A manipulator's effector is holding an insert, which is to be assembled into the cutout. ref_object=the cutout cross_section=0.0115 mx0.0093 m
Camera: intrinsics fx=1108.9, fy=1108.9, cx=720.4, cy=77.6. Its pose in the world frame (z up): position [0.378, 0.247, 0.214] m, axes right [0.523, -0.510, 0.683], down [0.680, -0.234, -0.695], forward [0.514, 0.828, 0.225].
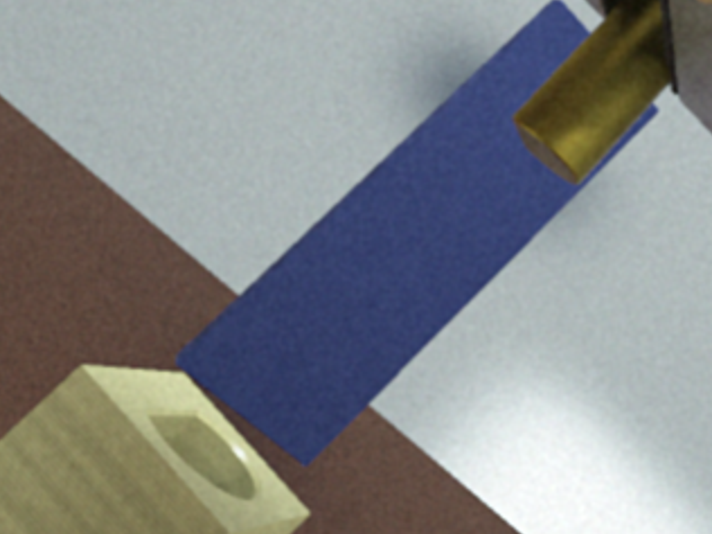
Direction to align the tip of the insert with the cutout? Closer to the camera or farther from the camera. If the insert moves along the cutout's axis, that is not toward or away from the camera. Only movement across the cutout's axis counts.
Closer
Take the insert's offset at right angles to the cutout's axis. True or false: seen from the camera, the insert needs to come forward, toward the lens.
True
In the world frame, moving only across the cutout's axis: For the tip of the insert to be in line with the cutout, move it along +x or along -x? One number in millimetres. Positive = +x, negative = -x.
-6.5
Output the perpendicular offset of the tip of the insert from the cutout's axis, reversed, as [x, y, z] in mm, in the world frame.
[-6.5, -8.0, 0.0]
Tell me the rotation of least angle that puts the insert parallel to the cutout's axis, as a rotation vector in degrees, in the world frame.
[5, 0, 0]
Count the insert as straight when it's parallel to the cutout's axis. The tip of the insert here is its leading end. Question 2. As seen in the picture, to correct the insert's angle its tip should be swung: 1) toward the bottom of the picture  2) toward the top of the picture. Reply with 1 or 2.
2
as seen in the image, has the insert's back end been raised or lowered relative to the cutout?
it's been raised.
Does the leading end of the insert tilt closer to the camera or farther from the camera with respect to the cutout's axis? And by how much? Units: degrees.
Closer, 5°
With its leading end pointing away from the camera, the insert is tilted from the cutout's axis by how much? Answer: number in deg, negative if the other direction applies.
-5
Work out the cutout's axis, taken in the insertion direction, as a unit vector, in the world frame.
[0.00, 0.00, -1.00]
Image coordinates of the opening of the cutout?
(204, 444)
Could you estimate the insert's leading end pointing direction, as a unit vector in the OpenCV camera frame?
[-0.63, 0.72, -0.30]
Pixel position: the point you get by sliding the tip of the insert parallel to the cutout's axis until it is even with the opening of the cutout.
(249, 436)
